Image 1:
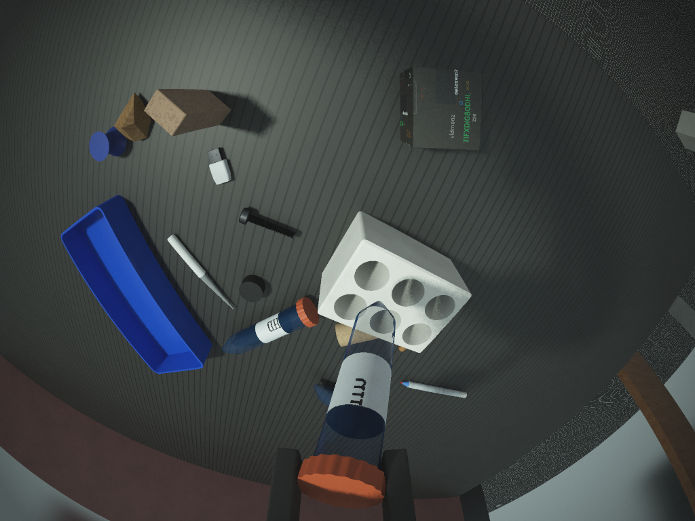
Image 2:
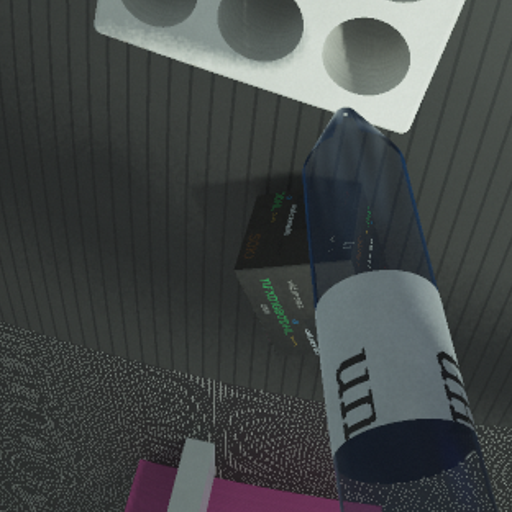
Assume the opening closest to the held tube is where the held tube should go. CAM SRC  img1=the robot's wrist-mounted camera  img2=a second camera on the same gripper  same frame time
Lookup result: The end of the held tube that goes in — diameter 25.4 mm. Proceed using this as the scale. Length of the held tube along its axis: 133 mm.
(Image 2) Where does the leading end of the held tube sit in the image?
(345, 116)
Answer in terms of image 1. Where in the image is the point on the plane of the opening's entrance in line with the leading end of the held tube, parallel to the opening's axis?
(374, 277)
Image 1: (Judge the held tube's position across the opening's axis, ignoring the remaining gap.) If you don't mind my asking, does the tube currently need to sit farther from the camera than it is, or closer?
closer
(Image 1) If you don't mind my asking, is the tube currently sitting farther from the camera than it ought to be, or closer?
farther
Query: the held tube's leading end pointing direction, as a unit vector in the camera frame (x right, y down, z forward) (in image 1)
[0.18, -0.39, 0.90]
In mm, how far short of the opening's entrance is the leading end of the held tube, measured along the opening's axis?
34.9 mm
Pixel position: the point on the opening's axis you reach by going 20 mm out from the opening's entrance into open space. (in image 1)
(374, 291)
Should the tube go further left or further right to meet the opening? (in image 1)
left
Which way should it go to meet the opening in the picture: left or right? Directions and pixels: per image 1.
Left
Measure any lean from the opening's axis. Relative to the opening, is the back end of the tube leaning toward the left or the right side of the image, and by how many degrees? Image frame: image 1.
Toward the left side, 10 degrees
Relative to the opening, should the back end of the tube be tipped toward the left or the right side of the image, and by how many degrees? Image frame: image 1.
Toward the right side, 10 degrees
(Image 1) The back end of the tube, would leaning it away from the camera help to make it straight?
Yes
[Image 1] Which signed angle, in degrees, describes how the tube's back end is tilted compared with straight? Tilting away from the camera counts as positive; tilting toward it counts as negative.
-8°
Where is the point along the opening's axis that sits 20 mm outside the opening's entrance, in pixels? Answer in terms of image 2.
(359, 90)
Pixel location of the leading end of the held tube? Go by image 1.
(378, 304)
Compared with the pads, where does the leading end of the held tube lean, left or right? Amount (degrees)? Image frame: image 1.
11° right
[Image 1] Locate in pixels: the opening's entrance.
(372, 276)
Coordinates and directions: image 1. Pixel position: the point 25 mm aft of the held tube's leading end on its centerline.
(374, 325)
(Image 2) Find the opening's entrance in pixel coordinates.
(365, 57)
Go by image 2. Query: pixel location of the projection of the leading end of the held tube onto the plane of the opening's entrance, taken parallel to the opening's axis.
(359, 55)
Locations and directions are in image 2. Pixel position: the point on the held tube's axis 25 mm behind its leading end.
(355, 178)
